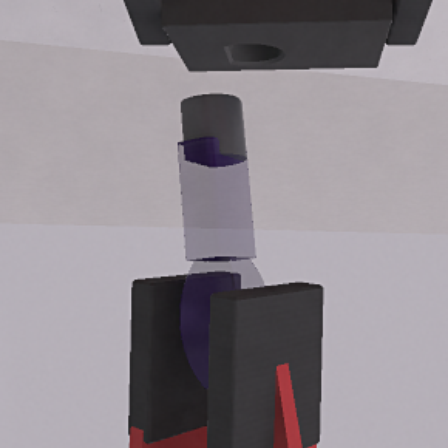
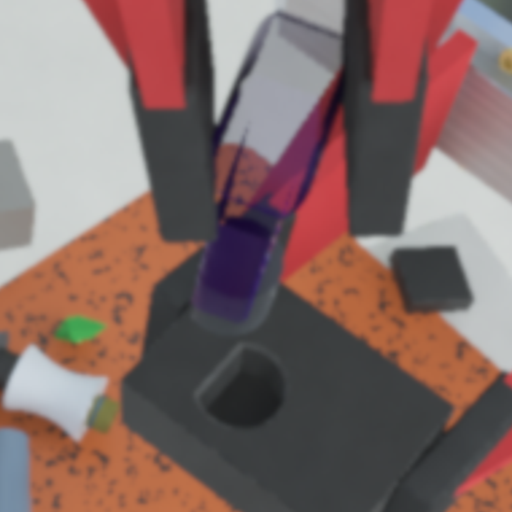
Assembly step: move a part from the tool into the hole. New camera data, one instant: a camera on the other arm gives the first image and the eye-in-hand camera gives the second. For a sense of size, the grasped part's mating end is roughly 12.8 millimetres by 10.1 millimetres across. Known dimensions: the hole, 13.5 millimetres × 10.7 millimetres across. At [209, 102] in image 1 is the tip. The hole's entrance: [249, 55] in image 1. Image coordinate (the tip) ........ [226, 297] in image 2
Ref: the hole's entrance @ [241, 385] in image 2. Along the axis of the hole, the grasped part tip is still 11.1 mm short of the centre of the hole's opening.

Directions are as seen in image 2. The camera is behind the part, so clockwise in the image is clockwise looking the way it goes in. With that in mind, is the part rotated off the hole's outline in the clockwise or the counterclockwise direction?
It's rotated off in the counterclockwise direction.
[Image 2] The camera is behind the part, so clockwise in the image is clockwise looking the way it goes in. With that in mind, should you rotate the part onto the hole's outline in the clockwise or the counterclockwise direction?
Rotate it in the clockwise direction.
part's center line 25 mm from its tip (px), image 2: [253, 204]
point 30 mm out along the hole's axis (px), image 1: [250, 199]
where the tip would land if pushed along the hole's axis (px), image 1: [210, 48]
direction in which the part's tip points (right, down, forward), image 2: [-0.17, 0.36, 0.92]
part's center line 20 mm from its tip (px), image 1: [217, 202]
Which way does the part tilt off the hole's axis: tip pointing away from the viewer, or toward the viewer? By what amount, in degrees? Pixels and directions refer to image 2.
1° away
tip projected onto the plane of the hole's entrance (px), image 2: [222, 334]
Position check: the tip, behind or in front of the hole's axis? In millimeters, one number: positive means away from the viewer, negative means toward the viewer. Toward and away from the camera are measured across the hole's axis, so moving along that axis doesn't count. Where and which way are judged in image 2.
8.1
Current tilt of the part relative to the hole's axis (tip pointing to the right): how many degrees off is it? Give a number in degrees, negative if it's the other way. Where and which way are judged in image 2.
-5
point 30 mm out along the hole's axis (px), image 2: [256, 282]
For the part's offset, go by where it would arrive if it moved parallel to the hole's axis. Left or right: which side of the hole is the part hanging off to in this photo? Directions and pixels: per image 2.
left
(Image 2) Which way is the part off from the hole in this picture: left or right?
left
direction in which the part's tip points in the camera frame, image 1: [-0.09, -0.98, 0.16]
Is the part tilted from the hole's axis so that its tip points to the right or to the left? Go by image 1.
left
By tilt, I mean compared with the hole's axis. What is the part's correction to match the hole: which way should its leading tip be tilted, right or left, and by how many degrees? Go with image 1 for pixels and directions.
Right, 5 degrees
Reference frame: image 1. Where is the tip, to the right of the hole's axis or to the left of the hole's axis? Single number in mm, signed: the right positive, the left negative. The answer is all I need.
-8.0
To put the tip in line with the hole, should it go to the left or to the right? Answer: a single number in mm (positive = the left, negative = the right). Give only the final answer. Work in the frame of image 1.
-8.0
